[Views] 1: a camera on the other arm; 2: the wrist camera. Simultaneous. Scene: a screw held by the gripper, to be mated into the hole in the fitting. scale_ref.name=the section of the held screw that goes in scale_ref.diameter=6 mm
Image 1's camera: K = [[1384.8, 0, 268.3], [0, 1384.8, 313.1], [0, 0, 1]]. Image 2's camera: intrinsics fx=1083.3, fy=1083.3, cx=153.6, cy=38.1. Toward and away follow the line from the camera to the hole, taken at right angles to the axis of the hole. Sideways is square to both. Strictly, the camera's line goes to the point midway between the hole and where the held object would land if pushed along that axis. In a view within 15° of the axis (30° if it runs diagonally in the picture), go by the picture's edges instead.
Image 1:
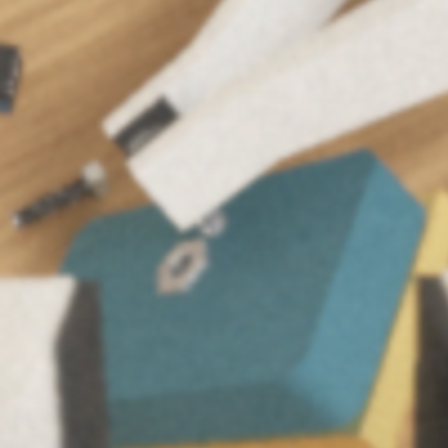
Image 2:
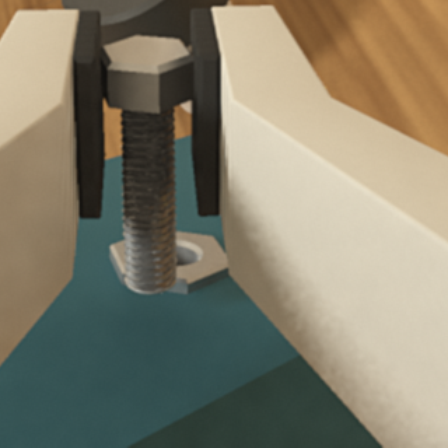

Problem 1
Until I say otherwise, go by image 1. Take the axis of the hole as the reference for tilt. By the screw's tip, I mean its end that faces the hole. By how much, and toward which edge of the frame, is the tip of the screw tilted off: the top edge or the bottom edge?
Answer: 6.0° toward the bottom edge
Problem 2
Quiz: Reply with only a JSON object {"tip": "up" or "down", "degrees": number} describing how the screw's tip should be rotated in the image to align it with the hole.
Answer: {"tip": "up", "degrees": 6.0}
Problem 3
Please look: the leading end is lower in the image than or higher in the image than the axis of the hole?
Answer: higher
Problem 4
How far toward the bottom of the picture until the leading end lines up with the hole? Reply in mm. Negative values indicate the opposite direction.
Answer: 11.9
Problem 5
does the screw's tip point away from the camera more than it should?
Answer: yes
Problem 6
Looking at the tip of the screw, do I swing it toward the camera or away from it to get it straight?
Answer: Toward
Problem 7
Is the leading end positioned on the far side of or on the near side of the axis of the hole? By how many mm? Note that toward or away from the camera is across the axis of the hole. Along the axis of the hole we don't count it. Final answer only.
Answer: 4.3 mm to the near side
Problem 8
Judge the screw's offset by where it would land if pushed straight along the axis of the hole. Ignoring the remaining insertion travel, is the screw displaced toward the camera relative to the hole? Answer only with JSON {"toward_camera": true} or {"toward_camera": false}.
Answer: {"toward_camera": true}
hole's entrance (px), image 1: [179, 264]
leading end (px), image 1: [215, 226]
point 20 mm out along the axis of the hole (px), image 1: [120, 212]
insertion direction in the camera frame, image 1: [0.62, 0.55, 0.56]
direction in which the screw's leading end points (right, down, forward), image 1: [0.53, 0.61, 0.60]
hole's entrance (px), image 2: [170, 252]
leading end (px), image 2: [150, 281]
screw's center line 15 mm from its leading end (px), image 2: [148, 161]
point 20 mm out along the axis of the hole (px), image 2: [174, 98]
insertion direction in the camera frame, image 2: [-0.02, 0.97, 0.23]
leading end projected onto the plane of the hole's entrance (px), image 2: [150, 298]
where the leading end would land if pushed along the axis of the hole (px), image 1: [221, 232]
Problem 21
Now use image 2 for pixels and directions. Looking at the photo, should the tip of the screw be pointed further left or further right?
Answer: It should be pointed further left.
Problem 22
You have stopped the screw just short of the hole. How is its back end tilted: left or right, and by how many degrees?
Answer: Left, 2.0°
